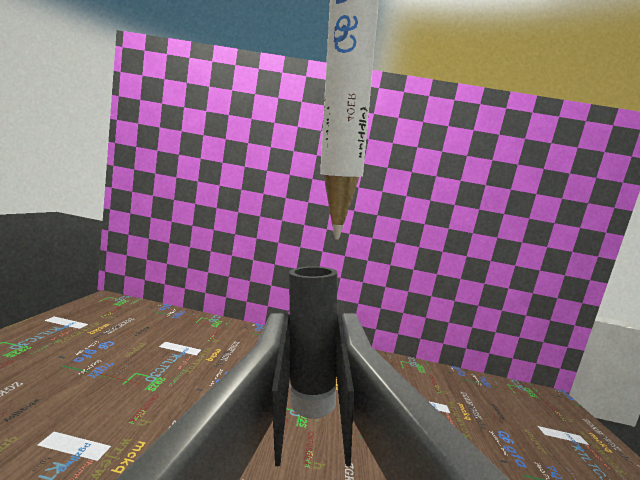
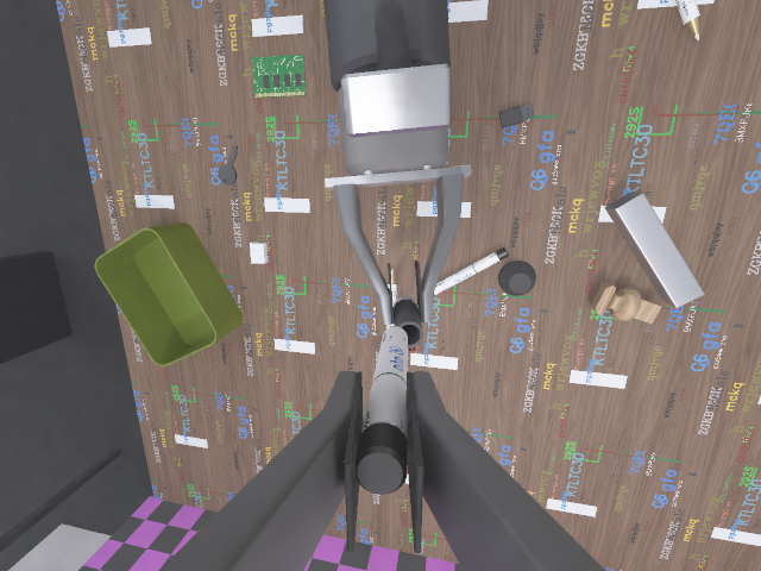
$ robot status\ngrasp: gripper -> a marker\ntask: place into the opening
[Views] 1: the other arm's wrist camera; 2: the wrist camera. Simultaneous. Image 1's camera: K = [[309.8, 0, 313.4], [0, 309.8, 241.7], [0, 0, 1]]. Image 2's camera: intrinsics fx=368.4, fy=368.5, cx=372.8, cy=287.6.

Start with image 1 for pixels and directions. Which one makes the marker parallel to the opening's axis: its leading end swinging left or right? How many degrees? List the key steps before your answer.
Leading end at [336, 239]
50 mm back along its center line: [350, 57]
If it were straight, that would be at [338, 65]
The difference has a component of 10.2 px right
At about 3.63 px/mm, that's 10.2 / 3.63 = 2.8 mm
Its tail end leans asin(2.8 / 50) = 3° that way, so its leading end points left
So: Right, 3°

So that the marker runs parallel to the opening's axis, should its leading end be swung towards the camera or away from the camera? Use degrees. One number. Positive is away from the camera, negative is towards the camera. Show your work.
Leading end at [336, 239]
50 mm back along its center line: [350, 57]
If it were straight, that would be at [338, 65]
The difference has a component of 9.6 px towards the camera
At about 1.59 px/mm, that's 9.6 / 1.59 = 6.0 mm
Its tail end leans asin(6.0 / 50) = 7° that way, so its leading end points away from the camera
So: -7

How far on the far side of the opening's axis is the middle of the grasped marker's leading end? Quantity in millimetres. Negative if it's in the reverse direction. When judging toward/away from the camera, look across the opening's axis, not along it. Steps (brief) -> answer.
Image 1: leading end at [336, 239], opening at [313, 271]
Image 2: leading end at [396, 327], opening at [409, 334]
Let g be the gap along the axis, d the offset away from image 1's camera, and s the offset to the right in image 1
s ≈ 7.6 mm
In image 1 it looks 10.0 mm out along the axis: 0.97 g + 0.23 d - 0.01 s = 10.0
In image 2 it looks -4.8 mm out along the axis: 0.41 g + 0.91 d - 0.11 s = -4.8
Solving: g = 12.8 mm, d = -10.1 mm
So: -10.1
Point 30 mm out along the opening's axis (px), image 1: [313, 183]
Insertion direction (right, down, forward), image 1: [0.00, 0.99, 0.14]
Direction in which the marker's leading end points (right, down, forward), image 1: [-0.05, 0.96, 0.26]
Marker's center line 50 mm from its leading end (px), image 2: [392, 360]
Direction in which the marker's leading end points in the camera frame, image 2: [0.09, -0.17, 0.98]
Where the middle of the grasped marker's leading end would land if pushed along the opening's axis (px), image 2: [395, 319]
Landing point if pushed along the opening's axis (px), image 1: [336, 279]

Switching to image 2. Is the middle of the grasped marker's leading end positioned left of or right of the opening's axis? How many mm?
Left, 6.8 mm

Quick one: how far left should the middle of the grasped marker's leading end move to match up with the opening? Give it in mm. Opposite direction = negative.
-6.8
